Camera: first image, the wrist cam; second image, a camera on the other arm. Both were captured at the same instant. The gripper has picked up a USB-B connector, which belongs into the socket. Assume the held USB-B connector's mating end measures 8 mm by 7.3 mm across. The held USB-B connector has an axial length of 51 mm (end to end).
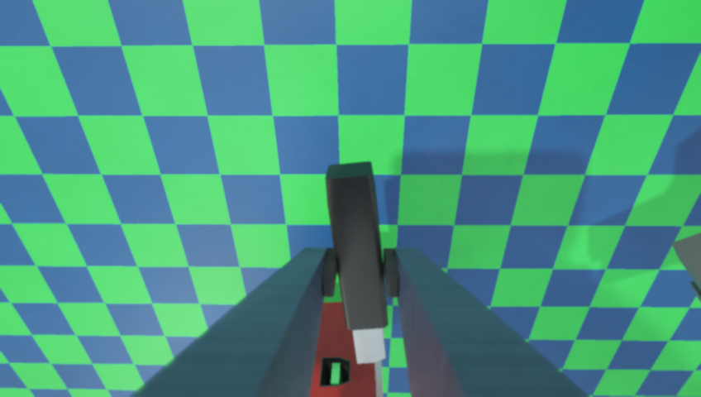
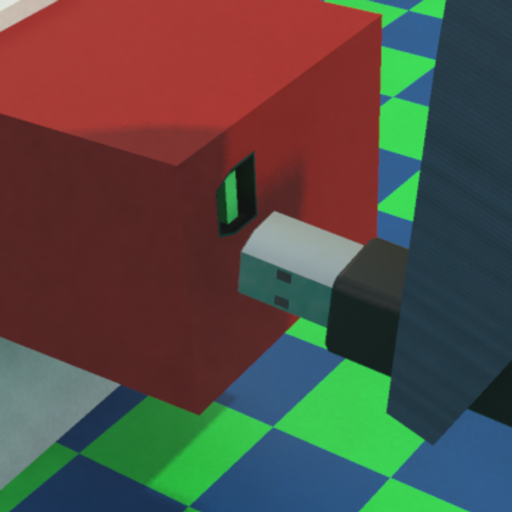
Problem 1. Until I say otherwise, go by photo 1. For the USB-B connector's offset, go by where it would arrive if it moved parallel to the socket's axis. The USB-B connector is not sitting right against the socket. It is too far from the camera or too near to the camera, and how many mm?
Too near to the camera, by 1.9 mm.

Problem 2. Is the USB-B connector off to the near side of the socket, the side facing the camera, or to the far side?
near

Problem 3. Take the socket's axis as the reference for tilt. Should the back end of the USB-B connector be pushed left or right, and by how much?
Right, 3°

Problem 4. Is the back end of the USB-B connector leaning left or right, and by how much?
Left, 3°

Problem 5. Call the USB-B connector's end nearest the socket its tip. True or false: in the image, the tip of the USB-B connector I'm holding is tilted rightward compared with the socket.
True

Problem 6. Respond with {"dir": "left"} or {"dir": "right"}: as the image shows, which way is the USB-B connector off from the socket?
{"dir": "right"}

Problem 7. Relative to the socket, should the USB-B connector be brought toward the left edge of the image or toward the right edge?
It should be brought toward the left edge.

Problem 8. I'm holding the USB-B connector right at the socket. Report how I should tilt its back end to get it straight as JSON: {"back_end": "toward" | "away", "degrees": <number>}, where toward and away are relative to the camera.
{"back_end": "toward", "degrees": 7}
